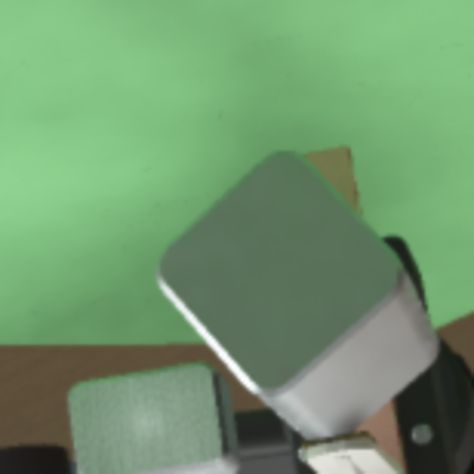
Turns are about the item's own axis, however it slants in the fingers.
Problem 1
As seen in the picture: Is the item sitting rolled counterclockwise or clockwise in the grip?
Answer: Counterclockwise
